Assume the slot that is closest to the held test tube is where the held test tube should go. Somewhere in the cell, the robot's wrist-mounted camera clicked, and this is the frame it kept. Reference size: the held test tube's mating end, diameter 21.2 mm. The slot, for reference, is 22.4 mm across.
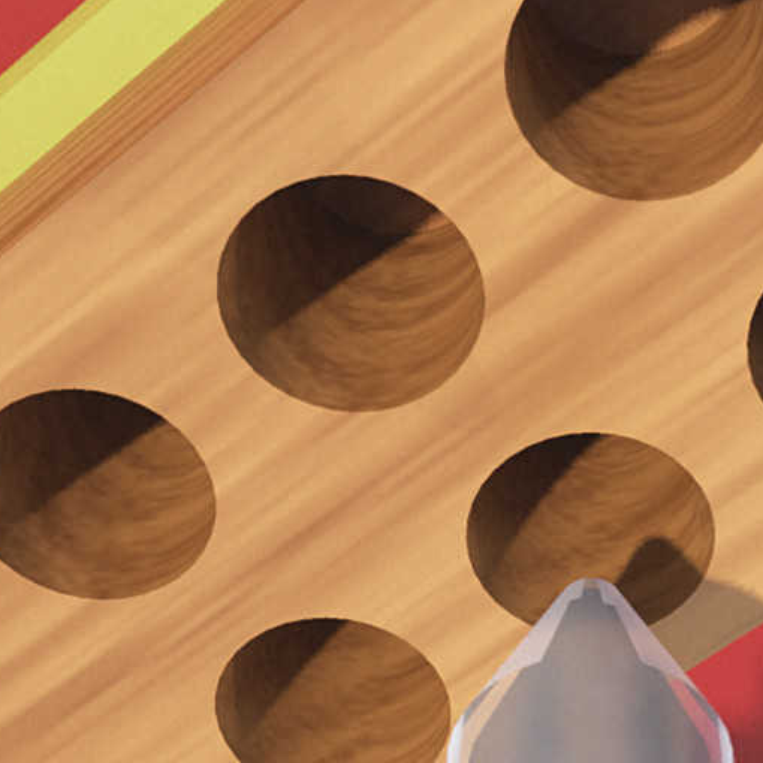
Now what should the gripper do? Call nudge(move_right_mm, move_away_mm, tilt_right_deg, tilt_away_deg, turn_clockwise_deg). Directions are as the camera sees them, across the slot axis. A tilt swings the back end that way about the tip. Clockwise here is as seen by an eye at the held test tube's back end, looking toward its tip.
nudge(0.0, 0.4, 0, 0, 0)
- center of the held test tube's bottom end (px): (590, 603)
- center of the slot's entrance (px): (590, 538)
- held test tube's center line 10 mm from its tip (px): (590, 684)
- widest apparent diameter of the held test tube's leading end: 63 px
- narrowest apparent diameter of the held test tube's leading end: 50 px
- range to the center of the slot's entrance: 15.1 cm
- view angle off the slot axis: 36 degrees
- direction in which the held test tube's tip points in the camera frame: [0.01, -0.43, 0.90]
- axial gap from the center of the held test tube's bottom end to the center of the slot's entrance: 9.8 mm
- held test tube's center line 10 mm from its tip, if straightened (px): (591, 683)
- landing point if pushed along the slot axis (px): (590, 534)
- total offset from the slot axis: 0.4 mm
